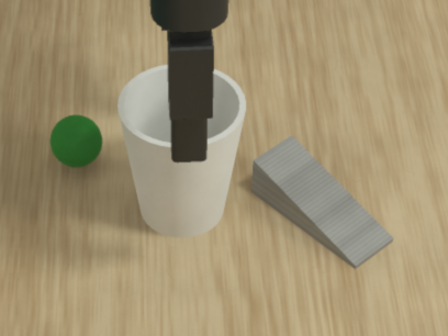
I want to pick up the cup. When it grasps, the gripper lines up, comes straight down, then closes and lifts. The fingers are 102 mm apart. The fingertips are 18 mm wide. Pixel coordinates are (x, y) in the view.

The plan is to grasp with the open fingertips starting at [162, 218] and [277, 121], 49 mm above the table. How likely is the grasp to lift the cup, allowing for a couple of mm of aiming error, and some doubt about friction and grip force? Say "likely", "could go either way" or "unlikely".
could go either way
